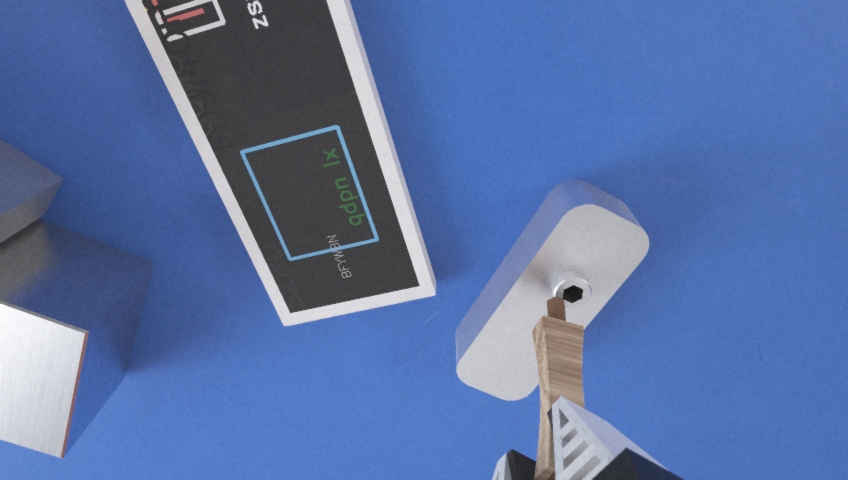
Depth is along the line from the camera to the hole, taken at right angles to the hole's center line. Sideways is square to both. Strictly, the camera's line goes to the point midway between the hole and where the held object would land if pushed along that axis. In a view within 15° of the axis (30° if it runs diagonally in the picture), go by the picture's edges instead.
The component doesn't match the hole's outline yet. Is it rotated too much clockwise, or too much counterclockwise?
It's rotated too much counterclockwise.
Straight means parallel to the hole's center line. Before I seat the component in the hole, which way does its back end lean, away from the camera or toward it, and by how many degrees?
Away from the camera, by 11 degrees.
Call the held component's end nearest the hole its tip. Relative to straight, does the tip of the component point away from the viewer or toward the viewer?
toward
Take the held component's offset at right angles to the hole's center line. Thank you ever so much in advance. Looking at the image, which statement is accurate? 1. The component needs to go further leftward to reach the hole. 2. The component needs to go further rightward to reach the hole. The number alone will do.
2
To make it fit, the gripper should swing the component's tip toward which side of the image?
Left
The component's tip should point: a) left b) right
a
